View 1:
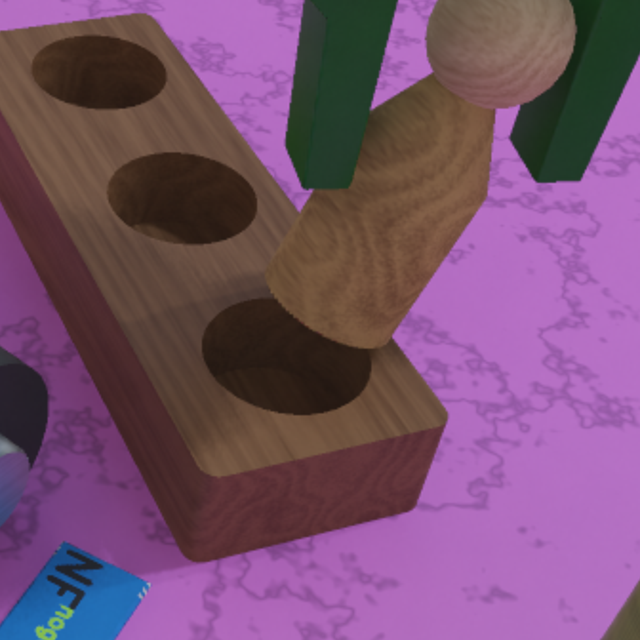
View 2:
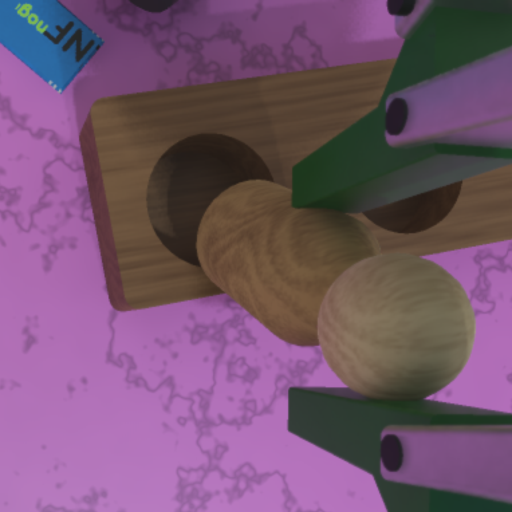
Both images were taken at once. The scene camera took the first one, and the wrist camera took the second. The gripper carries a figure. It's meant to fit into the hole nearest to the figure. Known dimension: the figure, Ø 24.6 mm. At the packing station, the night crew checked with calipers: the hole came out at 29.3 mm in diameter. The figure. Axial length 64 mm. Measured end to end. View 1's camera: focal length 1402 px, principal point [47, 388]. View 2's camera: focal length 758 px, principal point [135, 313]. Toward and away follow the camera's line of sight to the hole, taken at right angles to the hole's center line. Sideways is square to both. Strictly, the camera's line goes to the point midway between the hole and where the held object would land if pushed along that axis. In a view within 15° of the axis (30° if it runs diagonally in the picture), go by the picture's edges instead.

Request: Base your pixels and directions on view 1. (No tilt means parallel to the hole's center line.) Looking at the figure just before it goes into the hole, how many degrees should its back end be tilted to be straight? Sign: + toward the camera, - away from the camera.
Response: +14°

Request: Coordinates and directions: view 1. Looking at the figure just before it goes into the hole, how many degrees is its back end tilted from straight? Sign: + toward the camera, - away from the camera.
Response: -14°

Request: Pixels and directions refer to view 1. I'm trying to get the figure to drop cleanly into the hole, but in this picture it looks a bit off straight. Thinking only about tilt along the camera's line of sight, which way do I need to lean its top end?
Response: Toward the camera

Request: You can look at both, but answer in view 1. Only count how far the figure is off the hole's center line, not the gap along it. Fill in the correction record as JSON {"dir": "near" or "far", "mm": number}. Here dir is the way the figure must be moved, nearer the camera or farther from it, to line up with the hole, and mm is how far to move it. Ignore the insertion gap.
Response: {"dir": "near", "mm": 9.8}

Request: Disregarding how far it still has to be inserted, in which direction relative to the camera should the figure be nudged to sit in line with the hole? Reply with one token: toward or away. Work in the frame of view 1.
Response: toward

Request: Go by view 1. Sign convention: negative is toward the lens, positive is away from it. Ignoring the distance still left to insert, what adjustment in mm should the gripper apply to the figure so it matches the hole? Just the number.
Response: -9.8

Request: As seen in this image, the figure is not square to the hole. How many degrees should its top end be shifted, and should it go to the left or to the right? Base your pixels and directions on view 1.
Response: 17 degrees, to the left

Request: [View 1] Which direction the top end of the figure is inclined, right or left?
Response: It is inclined to the right.

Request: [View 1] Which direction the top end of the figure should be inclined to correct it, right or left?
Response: It should be inclined to the left.

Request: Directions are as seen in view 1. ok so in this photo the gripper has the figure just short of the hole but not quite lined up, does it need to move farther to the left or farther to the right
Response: farther to the left

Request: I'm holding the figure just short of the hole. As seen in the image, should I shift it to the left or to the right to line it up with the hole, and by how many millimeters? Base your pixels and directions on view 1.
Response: To the left, 4.6 mm

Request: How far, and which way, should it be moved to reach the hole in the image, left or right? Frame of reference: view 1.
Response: 4.6 mm left
